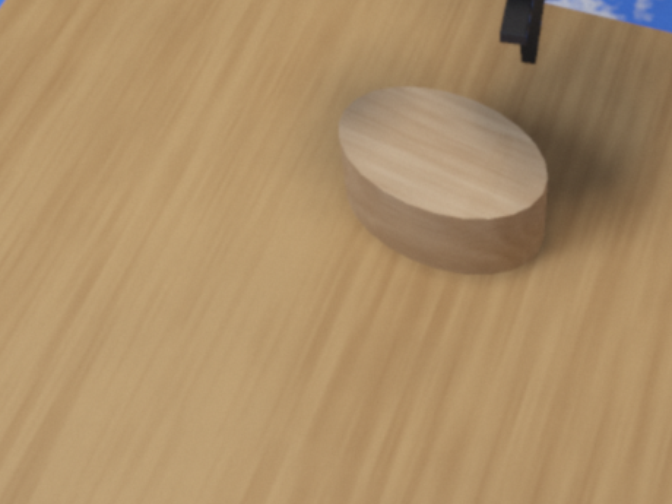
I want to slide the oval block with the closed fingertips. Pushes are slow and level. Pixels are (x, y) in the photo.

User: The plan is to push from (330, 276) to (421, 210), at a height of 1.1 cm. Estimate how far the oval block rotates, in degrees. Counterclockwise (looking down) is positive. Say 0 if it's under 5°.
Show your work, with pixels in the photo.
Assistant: In the photo, it goes mostly right.
The center of mass is at (442, 180). Projected to the push's height, it's at (443, 194).
The push's line passes through the center of mass.
Pushing right, through the center of mass, slides it with almost no turn.
Answer: 0
